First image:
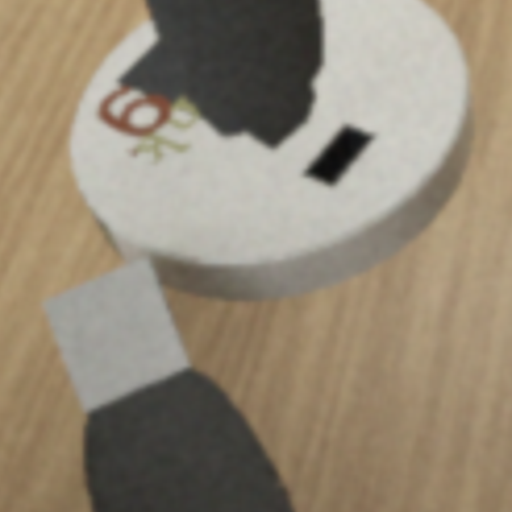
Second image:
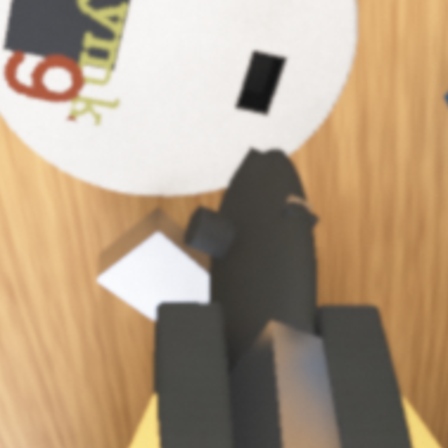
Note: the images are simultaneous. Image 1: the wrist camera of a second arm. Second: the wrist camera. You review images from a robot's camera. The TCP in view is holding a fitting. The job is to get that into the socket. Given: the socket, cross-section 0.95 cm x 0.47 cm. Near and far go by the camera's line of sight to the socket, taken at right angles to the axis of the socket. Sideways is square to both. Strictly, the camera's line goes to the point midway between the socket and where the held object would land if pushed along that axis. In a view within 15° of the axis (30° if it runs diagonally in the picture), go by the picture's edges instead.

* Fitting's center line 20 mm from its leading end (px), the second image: [258, 258]
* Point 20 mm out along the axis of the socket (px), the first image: [310, 41]

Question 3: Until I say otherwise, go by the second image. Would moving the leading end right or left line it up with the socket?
Right

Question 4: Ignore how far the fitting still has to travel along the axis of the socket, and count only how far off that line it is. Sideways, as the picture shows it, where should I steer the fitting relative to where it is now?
Further right
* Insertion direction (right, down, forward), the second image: [0.01, -0.60, 0.80]
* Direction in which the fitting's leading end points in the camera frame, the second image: [0.03, -0.63, 0.78]

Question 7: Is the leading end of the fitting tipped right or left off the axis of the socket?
Right

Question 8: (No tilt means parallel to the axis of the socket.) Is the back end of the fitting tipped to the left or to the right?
left

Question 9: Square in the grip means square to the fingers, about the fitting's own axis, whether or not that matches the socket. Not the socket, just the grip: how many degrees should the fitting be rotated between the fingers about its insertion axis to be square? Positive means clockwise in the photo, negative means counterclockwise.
-23°

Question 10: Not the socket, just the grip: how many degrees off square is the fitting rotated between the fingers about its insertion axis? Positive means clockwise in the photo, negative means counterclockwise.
23°
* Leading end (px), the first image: [284, 131]
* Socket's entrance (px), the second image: [260, 83]
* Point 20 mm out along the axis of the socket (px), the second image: [275, 155]
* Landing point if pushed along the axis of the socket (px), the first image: [302, 192]
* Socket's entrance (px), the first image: [339, 154]
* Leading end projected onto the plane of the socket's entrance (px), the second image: [243, 124]

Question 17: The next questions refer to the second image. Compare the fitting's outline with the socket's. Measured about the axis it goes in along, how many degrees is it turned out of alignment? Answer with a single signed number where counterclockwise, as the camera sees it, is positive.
-12 degrees

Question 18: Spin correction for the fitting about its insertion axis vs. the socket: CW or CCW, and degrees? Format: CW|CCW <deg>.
CCW 12

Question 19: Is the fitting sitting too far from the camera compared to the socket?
Yes

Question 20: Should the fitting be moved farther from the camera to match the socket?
No
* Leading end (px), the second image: [249, 165]
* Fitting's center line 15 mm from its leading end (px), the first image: [252, 42]

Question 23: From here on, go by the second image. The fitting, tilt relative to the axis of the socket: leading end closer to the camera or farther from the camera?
Closer
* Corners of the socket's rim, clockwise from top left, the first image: [345, 124], [374, 136], [333, 185], [303, 173]

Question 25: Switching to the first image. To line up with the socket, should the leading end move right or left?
Right

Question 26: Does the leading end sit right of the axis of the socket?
No
